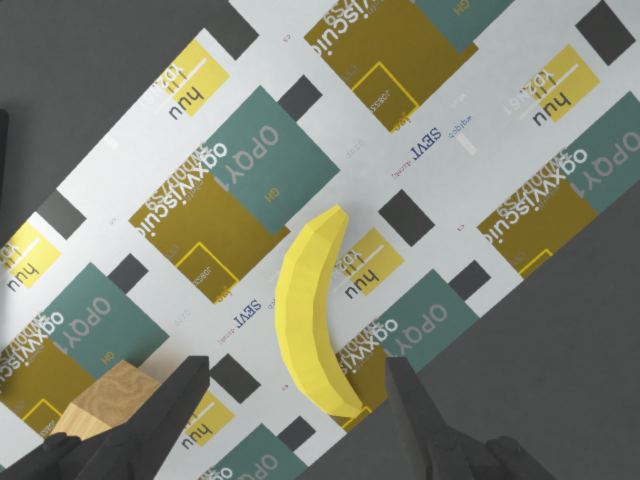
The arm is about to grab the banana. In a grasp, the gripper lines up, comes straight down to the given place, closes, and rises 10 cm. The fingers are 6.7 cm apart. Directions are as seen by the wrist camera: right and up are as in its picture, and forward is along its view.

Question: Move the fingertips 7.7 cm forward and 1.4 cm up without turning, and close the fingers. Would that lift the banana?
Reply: No

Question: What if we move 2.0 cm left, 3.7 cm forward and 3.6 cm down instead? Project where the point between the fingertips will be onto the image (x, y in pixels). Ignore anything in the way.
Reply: (261, 416)

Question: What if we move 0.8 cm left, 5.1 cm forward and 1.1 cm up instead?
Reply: (288, 314)
